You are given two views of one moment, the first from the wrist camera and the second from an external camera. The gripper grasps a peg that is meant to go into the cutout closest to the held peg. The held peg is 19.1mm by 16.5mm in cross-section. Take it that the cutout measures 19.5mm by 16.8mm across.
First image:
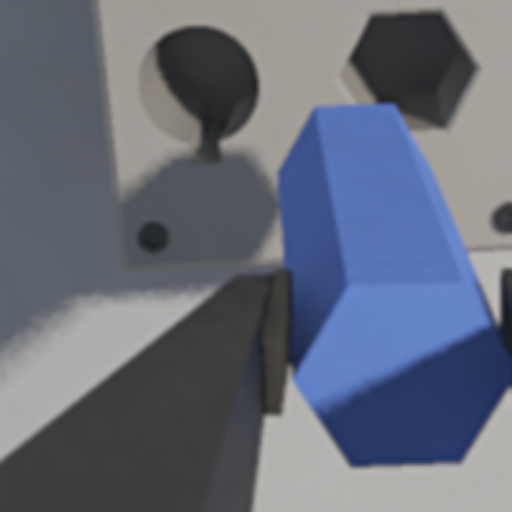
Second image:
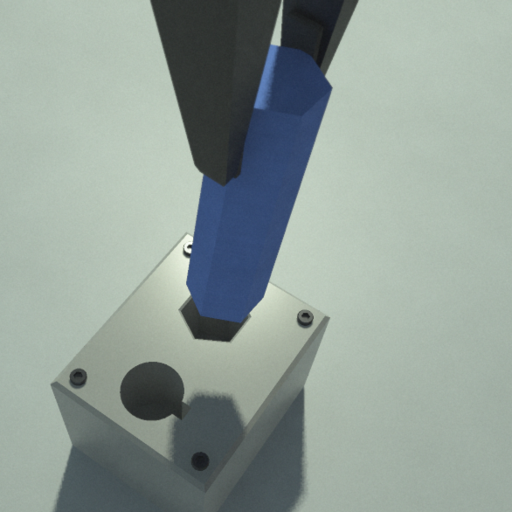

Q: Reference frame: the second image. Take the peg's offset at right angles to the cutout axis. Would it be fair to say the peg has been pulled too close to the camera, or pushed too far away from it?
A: pulled
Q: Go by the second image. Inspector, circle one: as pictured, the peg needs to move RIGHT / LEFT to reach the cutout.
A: Left
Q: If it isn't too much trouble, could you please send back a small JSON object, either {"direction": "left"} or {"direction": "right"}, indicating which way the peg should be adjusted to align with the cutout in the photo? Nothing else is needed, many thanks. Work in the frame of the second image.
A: {"direction": "left"}
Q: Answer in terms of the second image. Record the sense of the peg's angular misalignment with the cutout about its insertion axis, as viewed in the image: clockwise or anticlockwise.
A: clockwise
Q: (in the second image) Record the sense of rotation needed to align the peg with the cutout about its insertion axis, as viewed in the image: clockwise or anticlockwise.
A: anticlockwise
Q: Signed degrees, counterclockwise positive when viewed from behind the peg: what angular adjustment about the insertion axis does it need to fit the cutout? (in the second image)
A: +3
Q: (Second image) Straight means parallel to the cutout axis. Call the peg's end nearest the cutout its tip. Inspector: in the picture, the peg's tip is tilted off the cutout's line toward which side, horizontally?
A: Left
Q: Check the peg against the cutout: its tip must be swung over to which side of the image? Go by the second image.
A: Right
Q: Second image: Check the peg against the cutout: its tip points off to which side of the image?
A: Left
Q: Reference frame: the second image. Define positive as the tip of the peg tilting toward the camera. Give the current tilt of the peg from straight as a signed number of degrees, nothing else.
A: 3
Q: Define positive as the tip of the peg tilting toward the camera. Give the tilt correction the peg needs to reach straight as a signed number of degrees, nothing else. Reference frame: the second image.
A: -3
